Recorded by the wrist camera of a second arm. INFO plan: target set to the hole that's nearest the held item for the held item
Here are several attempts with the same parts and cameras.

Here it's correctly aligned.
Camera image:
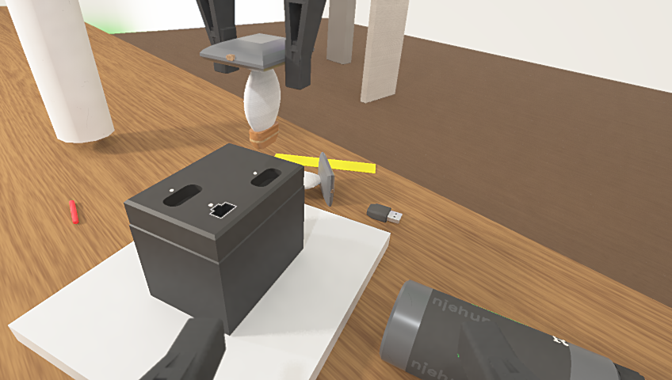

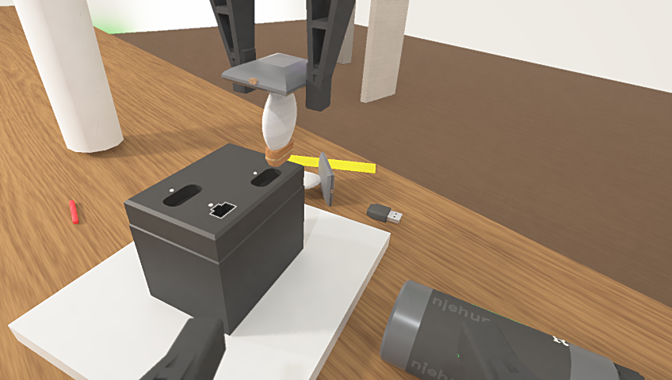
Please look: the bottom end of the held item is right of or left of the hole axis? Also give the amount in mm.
8.3 mm right
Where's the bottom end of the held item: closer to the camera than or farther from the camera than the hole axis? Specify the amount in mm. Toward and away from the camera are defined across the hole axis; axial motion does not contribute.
5.3 mm closer
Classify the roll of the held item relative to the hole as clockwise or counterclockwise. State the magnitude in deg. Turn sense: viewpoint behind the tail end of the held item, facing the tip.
0°
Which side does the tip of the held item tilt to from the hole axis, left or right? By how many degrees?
2° left
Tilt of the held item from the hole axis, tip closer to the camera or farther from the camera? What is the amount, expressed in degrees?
1° farther
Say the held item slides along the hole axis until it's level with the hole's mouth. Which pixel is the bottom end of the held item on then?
(280, 181)
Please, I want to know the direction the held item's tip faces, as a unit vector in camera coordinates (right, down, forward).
[-0.10, 0.83, 0.55]

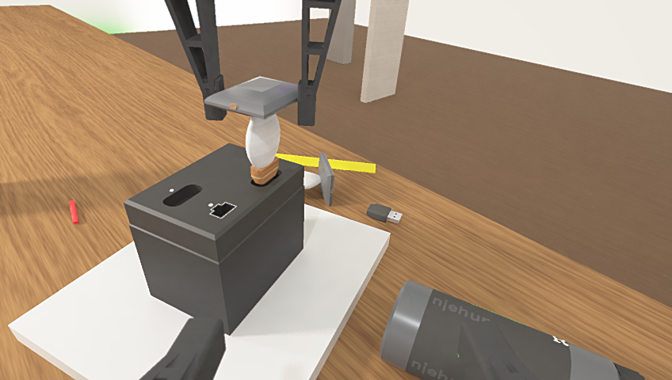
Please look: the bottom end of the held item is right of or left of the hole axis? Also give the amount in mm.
0.6 mm left
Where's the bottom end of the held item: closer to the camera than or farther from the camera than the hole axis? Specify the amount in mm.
0.8 mm closer
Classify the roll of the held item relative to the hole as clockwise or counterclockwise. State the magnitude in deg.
0°
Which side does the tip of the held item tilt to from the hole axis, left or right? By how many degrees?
0°
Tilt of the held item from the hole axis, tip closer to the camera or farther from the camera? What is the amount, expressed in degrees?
0°
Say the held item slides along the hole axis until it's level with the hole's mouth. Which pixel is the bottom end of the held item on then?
(265, 177)
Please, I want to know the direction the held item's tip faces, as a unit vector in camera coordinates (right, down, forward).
[-0.06, 0.84, 0.54]

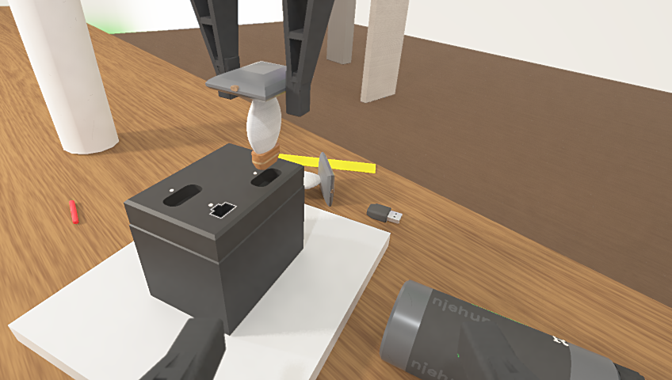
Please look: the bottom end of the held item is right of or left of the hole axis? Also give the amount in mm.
0.4 mm right
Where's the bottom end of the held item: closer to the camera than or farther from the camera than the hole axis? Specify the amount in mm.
2.8 mm farther
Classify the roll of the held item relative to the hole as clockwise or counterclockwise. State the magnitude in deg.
0°
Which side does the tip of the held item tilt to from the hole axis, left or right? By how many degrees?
0°
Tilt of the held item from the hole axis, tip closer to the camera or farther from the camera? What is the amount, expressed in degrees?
0°
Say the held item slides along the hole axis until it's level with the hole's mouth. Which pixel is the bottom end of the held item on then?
(267, 174)
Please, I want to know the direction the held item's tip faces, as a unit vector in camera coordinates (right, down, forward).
[-0.06, 0.84, 0.54]

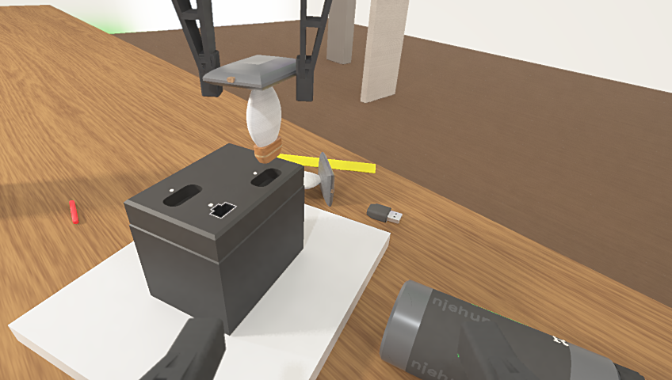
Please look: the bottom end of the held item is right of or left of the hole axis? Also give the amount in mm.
2.4 mm right
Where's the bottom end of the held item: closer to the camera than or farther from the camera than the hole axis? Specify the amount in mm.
4.5 mm farther
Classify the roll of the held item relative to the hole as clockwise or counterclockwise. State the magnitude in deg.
0°
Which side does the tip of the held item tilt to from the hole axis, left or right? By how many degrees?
4° right
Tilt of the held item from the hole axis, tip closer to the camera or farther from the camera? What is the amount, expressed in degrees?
3° closer
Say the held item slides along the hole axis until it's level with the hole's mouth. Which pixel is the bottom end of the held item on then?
(270, 173)
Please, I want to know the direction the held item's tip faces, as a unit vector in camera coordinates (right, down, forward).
[0.01, 0.86, 0.52]

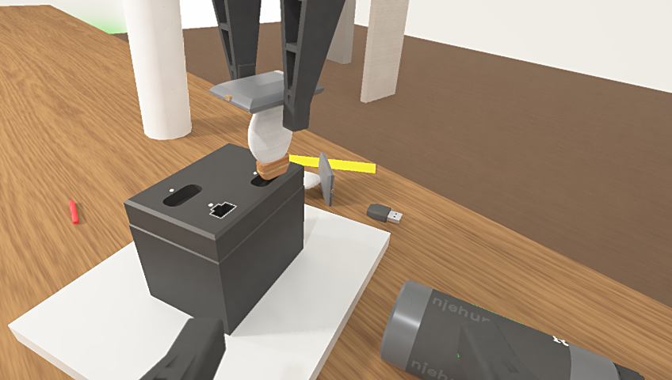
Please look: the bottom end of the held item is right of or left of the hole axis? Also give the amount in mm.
4.8 mm right
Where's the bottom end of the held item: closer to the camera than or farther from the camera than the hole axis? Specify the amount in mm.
3.9 mm closer
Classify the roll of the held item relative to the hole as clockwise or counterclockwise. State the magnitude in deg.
19° clockwise
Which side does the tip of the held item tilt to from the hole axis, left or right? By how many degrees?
2° right
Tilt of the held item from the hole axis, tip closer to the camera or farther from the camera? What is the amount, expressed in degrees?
0°
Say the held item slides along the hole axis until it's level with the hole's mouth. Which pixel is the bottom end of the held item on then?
(274, 180)
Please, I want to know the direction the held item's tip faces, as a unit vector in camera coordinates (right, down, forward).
[-0.03, 0.83, 0.55]

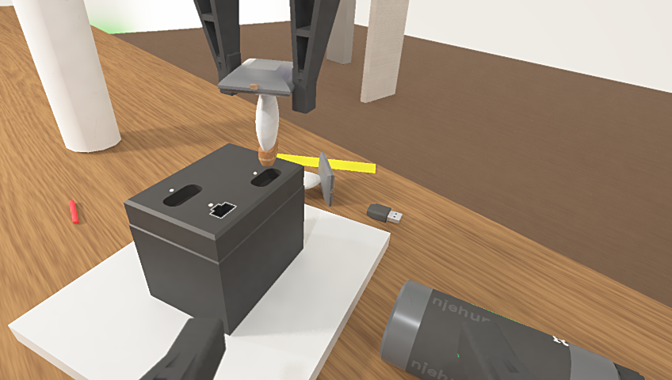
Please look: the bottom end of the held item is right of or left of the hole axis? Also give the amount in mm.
2.1 mm right
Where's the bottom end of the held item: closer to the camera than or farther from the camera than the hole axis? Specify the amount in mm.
5.7 mm farther
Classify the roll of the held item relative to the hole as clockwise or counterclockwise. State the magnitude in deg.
21° counterclockwise
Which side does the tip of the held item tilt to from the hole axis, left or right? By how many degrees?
0°
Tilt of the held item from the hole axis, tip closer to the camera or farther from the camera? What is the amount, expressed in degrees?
0°
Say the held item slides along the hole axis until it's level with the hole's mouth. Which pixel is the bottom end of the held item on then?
(269, 172)
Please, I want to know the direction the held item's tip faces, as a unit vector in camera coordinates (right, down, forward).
[-0.06, 0.84, 0.54]
